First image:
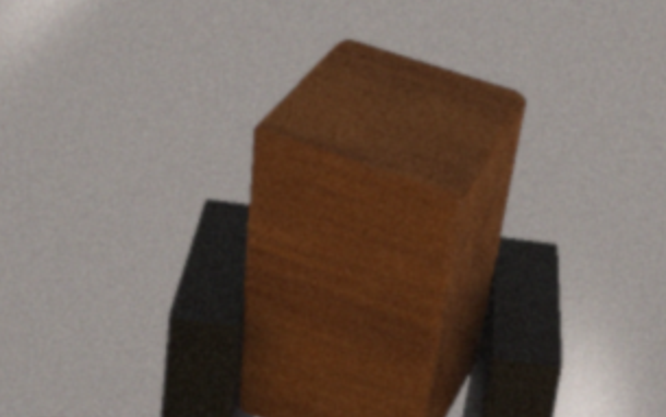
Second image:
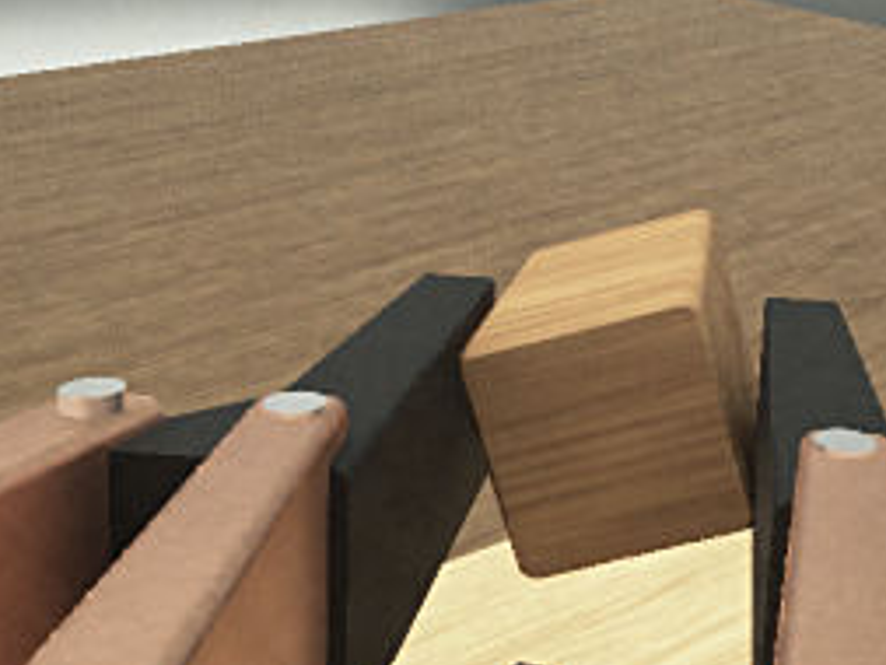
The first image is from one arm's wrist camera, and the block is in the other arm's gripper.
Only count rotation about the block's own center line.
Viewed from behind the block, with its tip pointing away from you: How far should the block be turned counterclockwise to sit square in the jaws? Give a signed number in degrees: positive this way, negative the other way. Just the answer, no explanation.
-18
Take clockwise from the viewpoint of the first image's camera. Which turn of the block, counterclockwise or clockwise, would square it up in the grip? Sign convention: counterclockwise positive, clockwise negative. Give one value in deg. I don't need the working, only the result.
18
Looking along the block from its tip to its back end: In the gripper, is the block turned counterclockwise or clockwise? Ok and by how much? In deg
18 degrees clockwise
